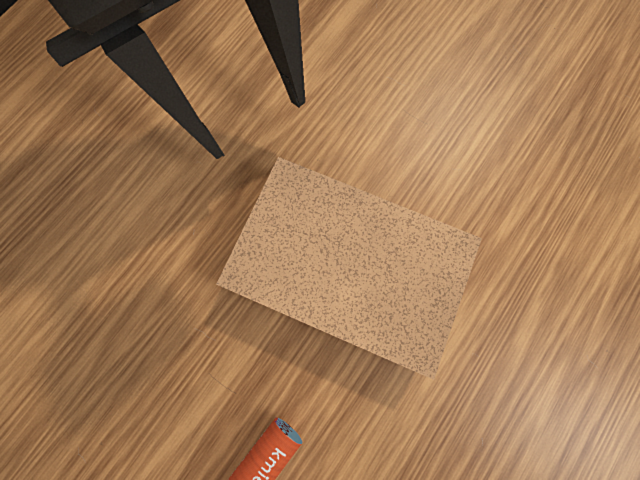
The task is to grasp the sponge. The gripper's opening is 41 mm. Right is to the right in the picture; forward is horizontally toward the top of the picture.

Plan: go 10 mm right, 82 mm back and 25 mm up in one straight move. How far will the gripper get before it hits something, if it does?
All the way
